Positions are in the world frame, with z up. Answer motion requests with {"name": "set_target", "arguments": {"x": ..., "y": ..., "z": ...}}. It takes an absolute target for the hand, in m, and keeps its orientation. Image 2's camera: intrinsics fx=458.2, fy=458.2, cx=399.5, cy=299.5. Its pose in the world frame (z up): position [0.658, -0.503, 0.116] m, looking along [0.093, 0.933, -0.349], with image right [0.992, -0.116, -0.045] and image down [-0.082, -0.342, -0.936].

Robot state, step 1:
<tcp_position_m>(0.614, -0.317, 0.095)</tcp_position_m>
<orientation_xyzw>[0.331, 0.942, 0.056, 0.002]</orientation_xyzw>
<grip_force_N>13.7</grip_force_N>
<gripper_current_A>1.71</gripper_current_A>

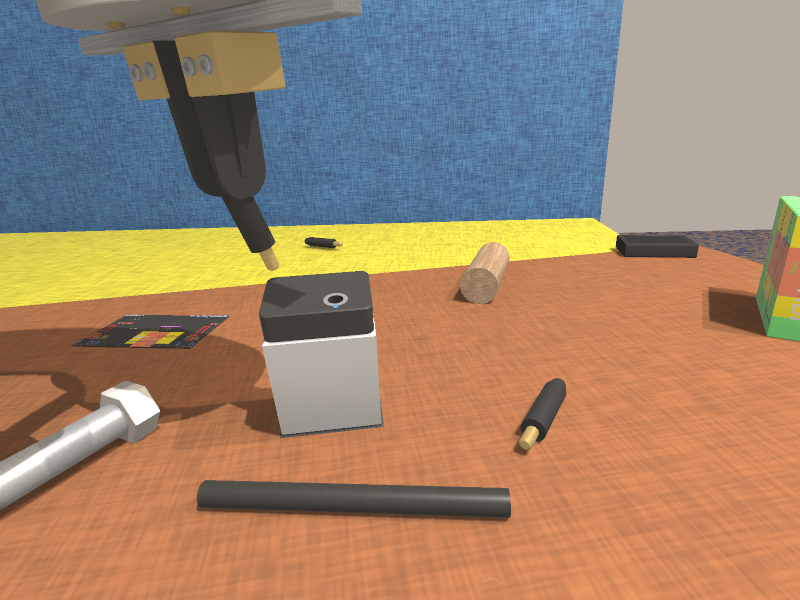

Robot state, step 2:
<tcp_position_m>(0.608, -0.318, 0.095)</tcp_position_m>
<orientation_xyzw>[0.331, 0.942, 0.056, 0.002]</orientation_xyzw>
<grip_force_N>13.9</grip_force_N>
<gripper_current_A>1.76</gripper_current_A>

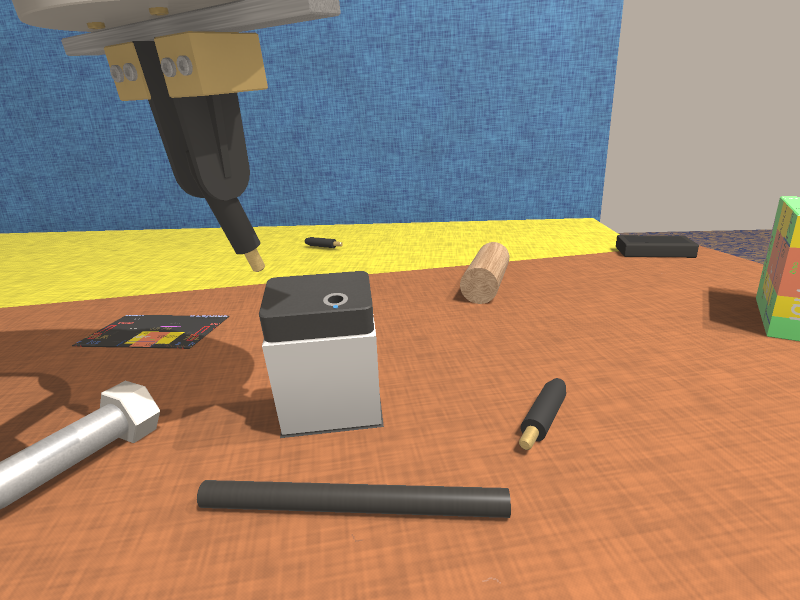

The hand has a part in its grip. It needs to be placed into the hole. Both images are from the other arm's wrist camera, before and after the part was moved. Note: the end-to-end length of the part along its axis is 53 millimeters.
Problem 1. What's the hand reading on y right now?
-0.318 m
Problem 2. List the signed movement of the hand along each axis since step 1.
(-0.006, -0.001, 0.000)
